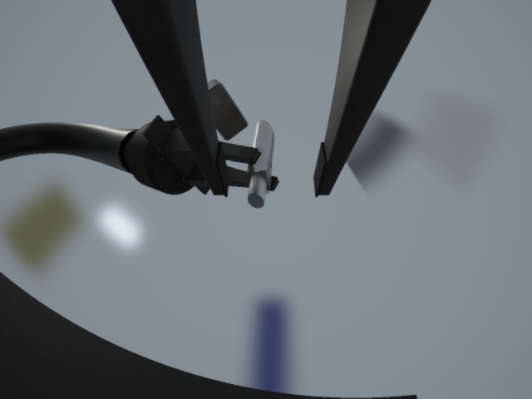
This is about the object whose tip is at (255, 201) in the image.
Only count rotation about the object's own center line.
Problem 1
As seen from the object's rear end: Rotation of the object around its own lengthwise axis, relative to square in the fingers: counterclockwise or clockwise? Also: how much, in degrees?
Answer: Counterclockwise, 18 degrees
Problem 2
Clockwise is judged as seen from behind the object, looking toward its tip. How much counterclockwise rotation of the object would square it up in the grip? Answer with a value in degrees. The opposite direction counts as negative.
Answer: -18
